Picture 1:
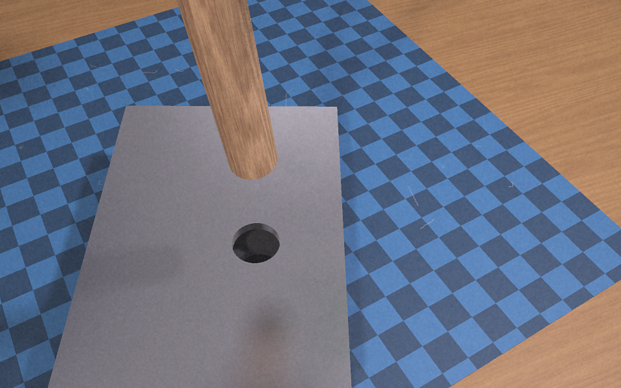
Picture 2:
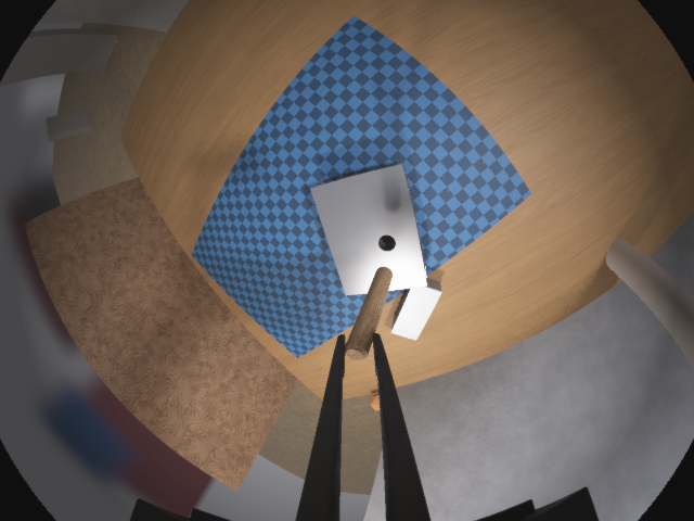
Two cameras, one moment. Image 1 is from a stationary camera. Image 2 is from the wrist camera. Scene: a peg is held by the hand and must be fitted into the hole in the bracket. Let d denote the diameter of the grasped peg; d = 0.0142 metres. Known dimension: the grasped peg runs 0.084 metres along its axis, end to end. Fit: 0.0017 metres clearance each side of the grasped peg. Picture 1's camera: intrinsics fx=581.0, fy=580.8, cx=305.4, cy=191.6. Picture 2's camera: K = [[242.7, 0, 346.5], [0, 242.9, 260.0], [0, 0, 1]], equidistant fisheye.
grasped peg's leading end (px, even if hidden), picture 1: (254, 163)
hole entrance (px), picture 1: (255, 242)
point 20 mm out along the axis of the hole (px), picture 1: (252, 209)
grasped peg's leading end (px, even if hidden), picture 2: (384, 272)
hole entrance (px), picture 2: (386, 243)
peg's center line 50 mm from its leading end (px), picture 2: (369, 314)
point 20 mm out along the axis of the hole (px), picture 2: (384, 251)
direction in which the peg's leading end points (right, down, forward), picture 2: [0.32, -0.52, 0.80]
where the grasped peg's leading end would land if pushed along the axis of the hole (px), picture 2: (391, 248)
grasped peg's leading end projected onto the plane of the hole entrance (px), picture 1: (263, 256)
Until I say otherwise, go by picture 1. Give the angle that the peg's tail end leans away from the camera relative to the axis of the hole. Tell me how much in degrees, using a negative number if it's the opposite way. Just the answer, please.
-4
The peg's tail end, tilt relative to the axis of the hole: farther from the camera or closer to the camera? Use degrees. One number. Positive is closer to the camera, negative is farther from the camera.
4
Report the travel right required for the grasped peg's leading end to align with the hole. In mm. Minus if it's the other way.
-2.0
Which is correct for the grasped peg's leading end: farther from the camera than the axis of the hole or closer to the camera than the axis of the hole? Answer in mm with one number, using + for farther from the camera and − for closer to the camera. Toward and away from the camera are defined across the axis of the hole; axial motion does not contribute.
-6.4
